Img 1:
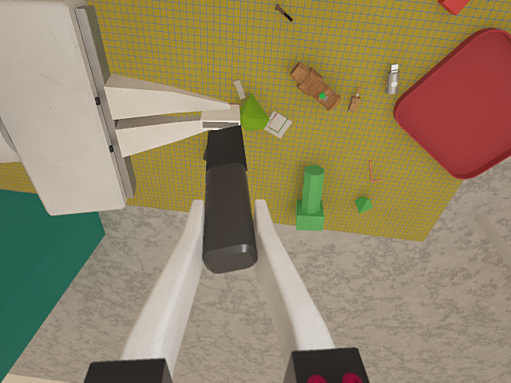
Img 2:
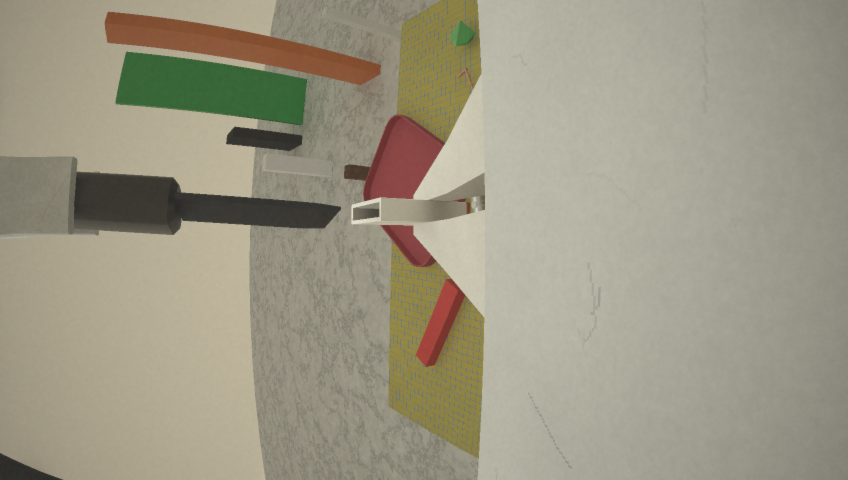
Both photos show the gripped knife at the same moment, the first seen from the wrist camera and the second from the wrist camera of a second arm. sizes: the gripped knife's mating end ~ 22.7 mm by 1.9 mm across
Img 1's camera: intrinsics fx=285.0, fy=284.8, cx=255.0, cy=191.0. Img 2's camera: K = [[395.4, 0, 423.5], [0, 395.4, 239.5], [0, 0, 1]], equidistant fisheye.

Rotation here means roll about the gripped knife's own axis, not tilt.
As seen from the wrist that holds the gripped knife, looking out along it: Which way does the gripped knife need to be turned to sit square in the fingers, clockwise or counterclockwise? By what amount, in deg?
clockwise, 13 degrees
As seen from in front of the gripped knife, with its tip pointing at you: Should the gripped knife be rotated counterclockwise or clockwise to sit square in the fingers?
counterclockwise
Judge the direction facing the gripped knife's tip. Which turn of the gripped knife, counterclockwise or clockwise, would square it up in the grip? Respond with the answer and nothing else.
counterclockwise
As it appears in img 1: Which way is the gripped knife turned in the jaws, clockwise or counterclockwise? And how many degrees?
counterclockwise, 13 degrees
